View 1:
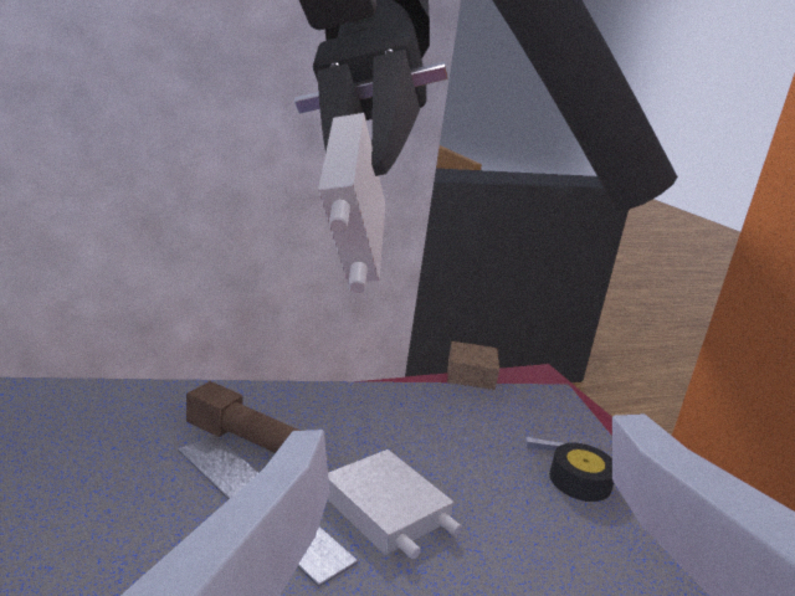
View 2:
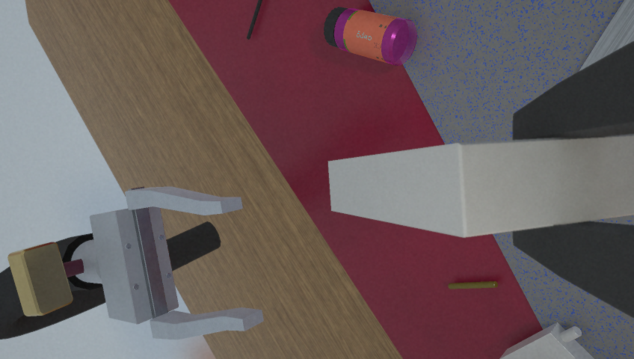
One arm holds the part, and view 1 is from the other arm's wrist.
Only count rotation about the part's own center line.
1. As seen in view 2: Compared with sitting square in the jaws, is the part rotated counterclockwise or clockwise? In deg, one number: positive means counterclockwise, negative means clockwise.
4

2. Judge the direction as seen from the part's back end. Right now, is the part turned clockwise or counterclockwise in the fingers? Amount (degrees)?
counterclockwise, 4 degrees

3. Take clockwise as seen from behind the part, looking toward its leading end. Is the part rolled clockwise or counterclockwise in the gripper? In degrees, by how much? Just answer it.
counterclockwise, 4 degrees

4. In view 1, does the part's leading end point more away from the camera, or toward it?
toward
